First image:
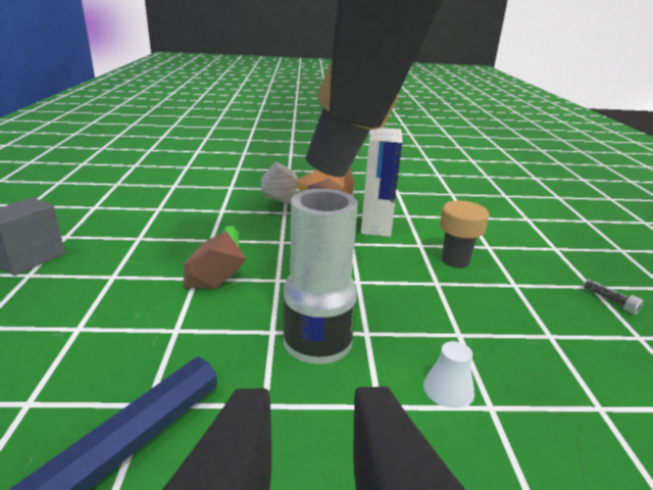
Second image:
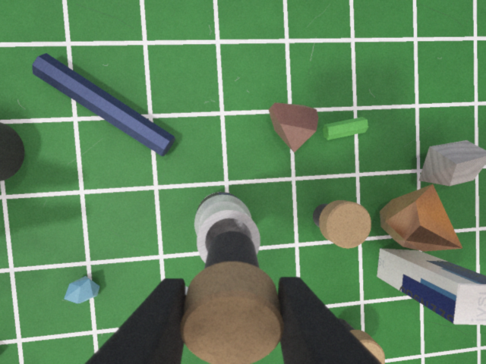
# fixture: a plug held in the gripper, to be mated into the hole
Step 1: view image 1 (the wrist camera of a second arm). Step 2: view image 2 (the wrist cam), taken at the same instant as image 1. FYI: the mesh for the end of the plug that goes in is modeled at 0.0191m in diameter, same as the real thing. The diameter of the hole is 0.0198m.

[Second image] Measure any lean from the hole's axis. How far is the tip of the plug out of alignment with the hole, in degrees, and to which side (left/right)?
4 degrees, right
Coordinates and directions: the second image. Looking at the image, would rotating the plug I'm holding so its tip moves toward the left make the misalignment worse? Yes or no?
No
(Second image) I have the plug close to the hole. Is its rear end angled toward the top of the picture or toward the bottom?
Bottom
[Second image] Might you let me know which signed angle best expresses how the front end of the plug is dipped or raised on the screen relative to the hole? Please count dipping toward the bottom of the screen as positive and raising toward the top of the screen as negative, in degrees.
-20°
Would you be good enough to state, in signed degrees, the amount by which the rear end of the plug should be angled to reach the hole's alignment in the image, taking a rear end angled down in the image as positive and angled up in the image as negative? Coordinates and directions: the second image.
-20°
